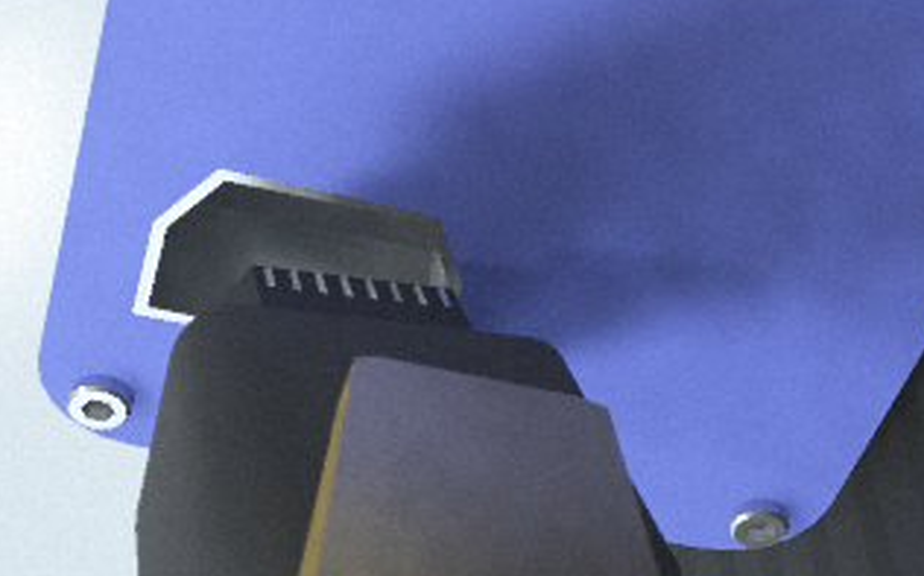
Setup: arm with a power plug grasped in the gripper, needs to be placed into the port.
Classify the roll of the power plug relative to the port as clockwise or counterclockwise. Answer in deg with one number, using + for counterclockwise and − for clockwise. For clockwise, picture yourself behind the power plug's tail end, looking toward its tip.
0
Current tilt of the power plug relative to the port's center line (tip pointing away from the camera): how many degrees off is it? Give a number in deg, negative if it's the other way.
23
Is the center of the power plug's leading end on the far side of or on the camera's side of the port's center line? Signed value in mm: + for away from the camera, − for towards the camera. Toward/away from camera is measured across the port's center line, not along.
2
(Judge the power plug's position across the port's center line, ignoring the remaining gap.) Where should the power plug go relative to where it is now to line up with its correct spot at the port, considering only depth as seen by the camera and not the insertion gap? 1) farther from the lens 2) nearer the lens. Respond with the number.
2
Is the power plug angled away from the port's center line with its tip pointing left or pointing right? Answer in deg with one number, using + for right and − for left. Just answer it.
-11
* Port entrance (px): (306, 269)
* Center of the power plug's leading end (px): (332, 366)
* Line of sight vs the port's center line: 46°
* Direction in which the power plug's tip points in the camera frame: [-0.30, -0.25, 0.92]
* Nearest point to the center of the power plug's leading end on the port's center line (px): (294, 340)
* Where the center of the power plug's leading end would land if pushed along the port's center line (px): (342, 295)
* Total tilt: 26°
